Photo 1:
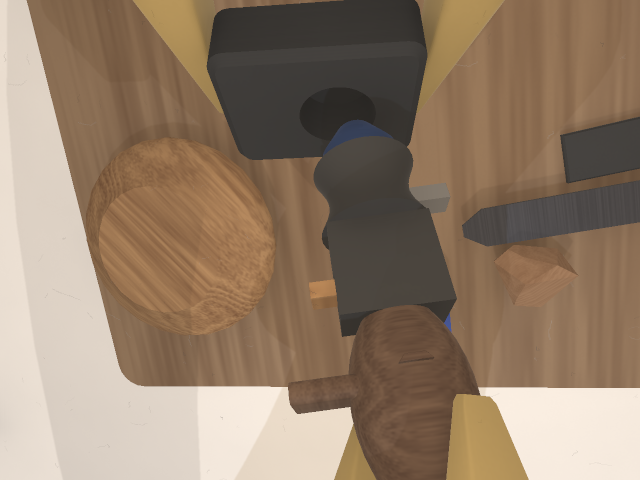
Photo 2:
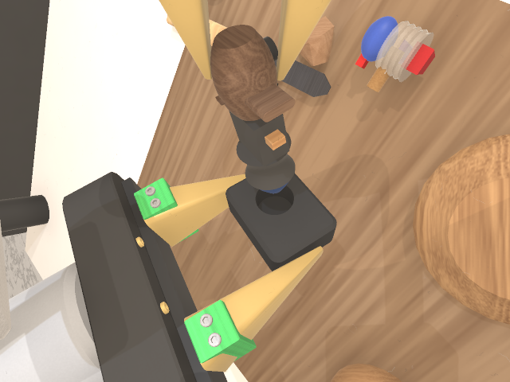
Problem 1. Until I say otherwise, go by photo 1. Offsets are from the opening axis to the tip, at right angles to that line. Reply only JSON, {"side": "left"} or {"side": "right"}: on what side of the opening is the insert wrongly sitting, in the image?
{"side": "right"}
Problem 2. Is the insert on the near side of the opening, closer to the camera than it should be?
No
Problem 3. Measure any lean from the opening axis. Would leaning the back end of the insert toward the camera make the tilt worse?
Yes
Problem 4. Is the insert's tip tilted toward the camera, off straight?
No.
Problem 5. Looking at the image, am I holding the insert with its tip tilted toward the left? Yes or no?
Yes
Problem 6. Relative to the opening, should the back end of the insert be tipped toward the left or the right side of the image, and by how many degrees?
Toward the left side, 7 degrees
